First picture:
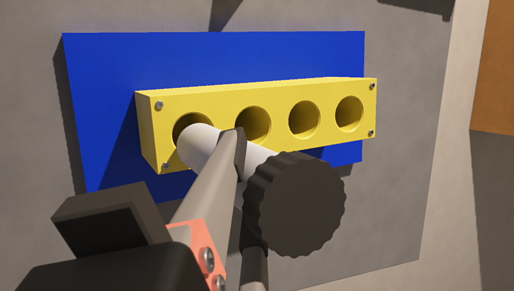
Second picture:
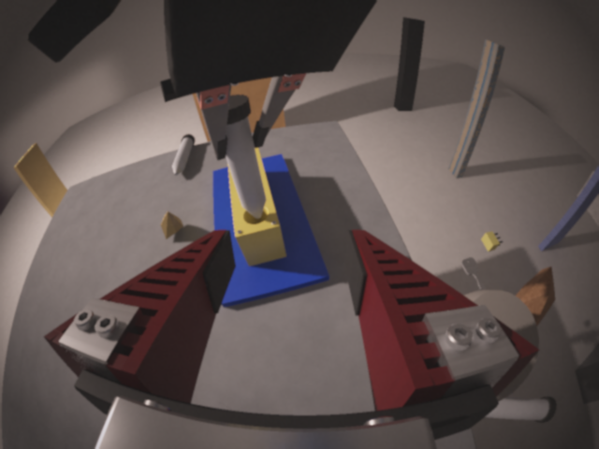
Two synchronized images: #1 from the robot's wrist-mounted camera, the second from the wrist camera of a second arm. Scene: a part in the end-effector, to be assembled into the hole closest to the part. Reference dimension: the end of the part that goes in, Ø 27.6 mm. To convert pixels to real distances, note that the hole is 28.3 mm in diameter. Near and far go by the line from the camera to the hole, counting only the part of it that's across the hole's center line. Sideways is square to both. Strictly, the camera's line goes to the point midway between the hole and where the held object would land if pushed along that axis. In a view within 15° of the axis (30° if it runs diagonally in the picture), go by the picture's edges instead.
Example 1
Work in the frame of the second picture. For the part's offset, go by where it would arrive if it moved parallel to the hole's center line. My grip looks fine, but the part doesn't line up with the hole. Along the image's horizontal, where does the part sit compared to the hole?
To the right of it.
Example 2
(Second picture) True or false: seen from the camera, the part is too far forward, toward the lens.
True
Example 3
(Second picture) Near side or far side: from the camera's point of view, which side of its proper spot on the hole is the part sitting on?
Near side
